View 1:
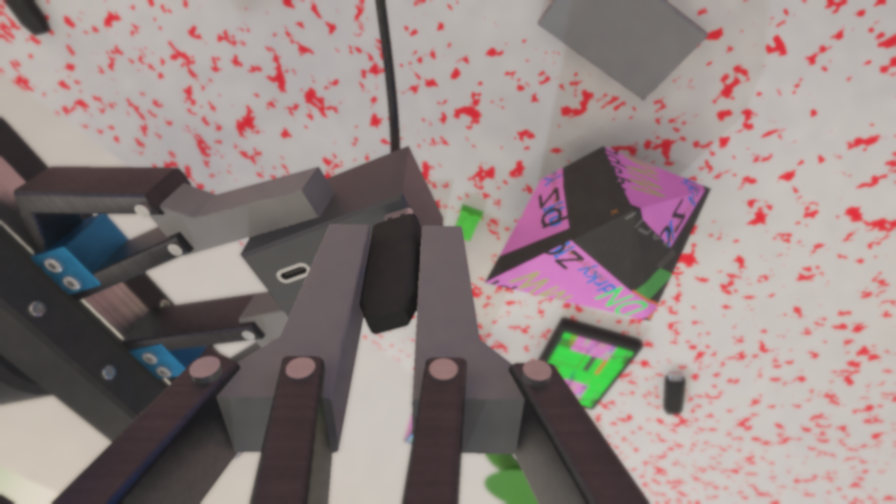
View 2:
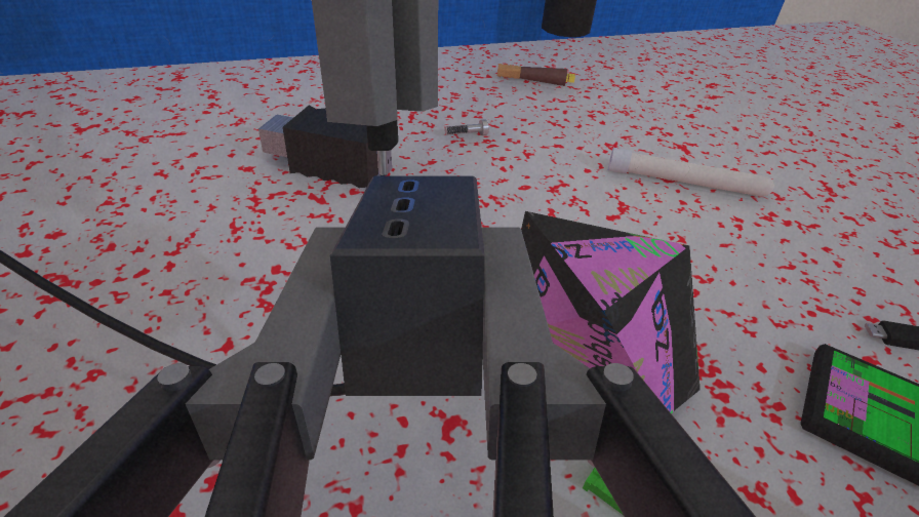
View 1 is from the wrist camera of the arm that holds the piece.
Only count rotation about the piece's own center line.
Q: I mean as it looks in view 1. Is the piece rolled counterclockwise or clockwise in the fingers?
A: counterclockwise

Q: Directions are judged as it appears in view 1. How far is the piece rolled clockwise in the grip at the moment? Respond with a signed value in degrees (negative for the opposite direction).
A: -19
